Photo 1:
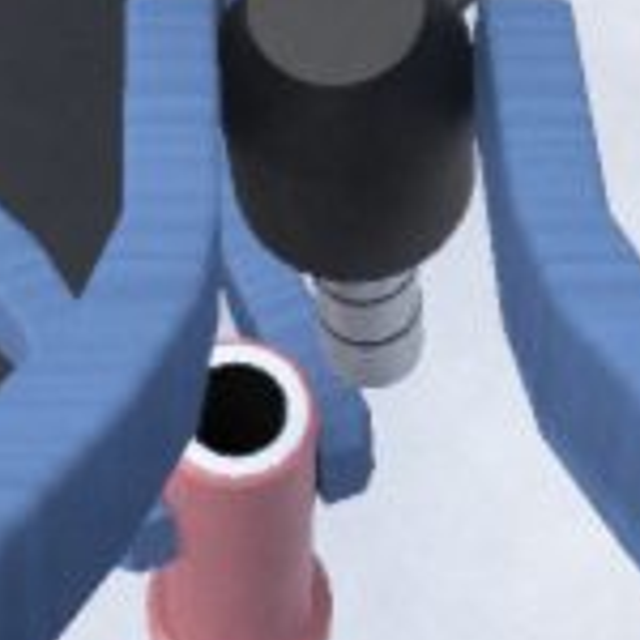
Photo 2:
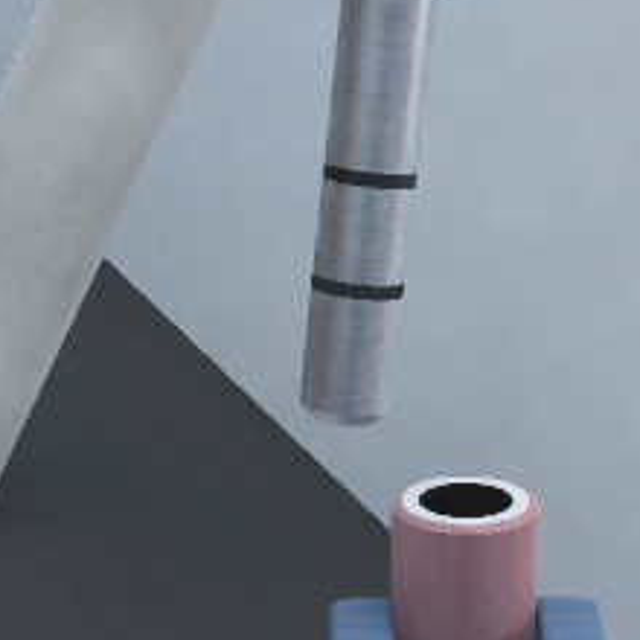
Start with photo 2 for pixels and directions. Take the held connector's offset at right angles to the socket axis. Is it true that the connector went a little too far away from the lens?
Yes
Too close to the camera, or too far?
Too far.
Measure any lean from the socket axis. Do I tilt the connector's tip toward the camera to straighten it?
No.
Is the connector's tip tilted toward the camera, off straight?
Yes.
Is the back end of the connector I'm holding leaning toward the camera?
No.
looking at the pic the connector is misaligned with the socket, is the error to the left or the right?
to the left
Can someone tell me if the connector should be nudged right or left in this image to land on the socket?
It should be nudged right.
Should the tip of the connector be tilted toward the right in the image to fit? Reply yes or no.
yes
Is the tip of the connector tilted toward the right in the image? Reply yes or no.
no
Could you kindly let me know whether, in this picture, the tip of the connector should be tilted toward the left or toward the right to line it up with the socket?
The tip should be tilted toward the right.
